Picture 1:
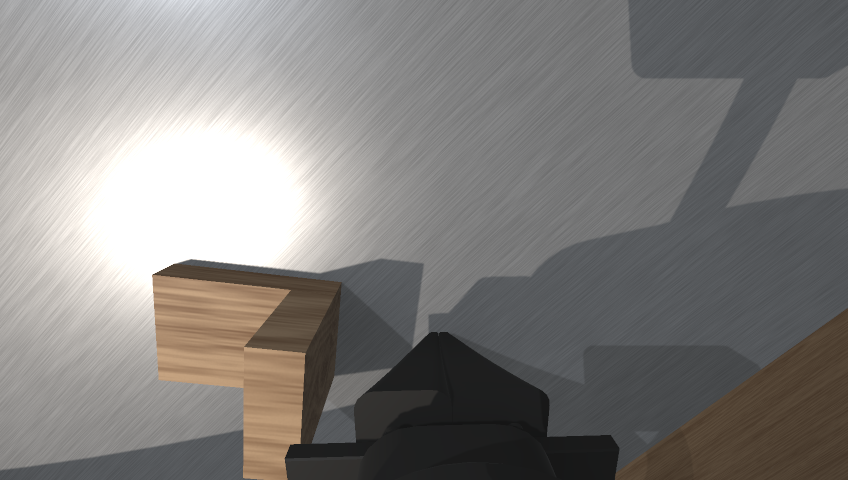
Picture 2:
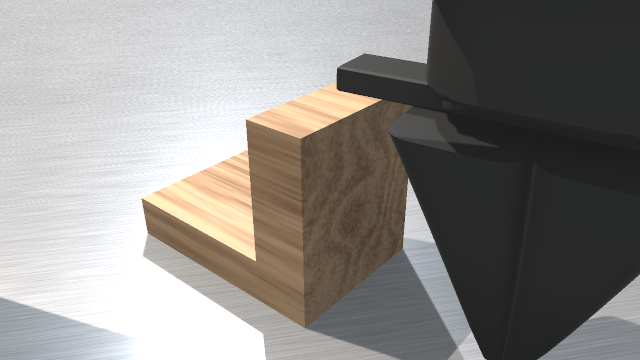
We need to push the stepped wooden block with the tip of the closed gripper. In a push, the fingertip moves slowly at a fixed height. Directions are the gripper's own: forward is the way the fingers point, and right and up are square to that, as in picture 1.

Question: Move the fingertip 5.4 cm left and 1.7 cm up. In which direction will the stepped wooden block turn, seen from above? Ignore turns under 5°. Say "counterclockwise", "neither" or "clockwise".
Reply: counterclockwise

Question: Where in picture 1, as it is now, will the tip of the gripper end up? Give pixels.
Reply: (320, 315)
